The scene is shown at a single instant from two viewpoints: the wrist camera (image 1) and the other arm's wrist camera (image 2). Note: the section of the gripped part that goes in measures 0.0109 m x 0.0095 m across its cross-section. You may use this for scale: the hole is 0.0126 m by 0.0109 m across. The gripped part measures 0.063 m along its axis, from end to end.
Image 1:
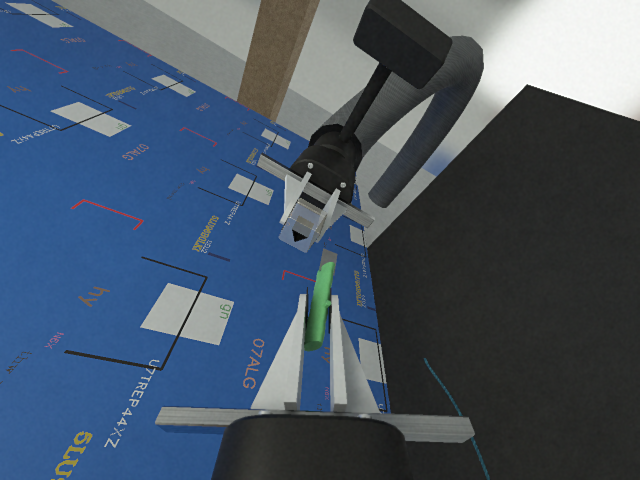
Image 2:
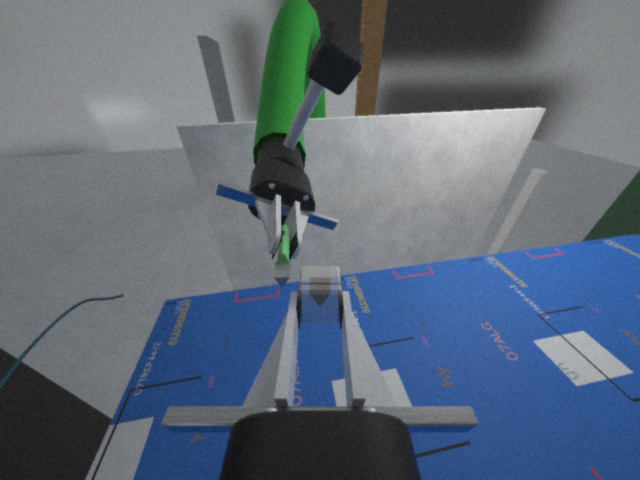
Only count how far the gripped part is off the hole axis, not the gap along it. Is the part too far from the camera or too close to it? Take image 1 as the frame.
Too far from the camera, by 4.3 mm.

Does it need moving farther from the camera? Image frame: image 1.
No.

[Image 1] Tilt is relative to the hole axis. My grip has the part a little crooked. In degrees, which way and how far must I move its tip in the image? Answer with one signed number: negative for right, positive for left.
-5.8°

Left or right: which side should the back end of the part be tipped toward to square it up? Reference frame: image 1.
Left

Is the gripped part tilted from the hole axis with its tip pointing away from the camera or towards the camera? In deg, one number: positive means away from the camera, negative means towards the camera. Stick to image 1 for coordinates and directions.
-1.3

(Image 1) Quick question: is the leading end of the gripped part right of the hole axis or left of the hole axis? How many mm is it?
right, 24.1 mm

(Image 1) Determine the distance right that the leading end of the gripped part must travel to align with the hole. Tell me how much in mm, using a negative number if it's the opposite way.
-24.1
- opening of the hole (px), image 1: (298, 236)
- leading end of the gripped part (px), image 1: (328, 253)
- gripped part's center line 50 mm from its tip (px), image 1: (316, 321)
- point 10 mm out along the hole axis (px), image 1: (293, 246)
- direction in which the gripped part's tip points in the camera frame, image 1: [0.16, -0.74, 0.66]
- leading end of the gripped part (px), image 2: (282, 280)
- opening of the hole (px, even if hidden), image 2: (319, 281)
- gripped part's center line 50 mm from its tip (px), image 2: (284, 242)
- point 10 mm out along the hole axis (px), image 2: (319, 272)
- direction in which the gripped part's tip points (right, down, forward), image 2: [0.10, 0.48, -0.87]
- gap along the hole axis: 0.7 mm
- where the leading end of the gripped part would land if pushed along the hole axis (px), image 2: (281, 281)
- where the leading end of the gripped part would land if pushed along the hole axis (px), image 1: (328, 252)

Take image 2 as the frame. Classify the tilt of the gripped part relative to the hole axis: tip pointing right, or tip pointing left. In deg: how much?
right, 5.9 deg
